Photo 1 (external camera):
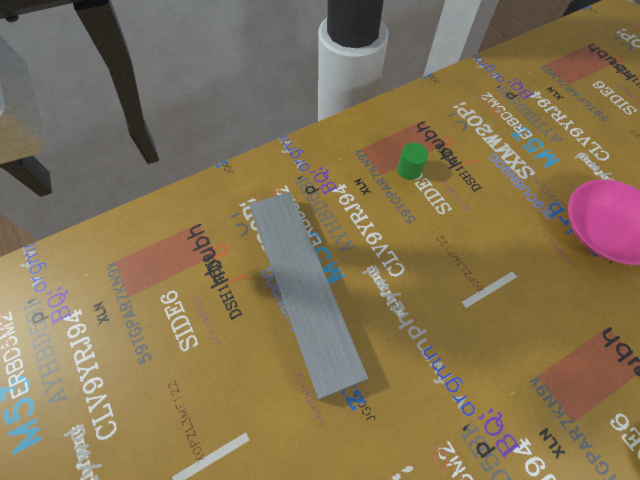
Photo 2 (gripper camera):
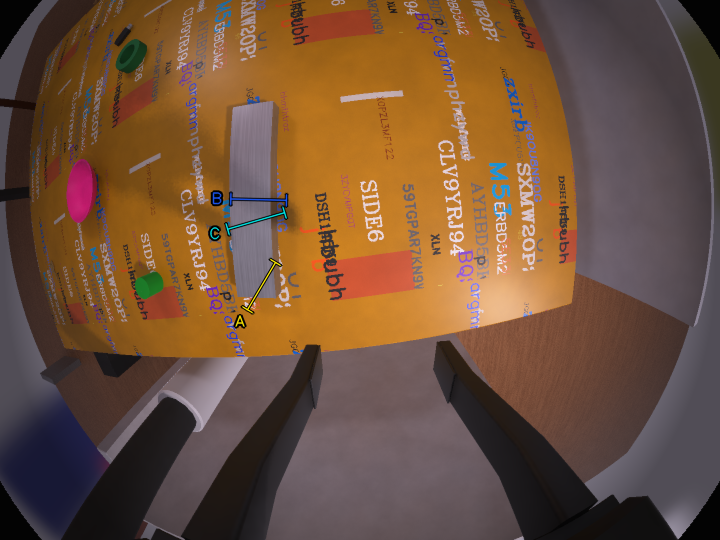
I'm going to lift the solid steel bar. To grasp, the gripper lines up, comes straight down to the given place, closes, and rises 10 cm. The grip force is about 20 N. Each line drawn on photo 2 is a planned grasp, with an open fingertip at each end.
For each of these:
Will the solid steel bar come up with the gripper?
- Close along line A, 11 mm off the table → No.
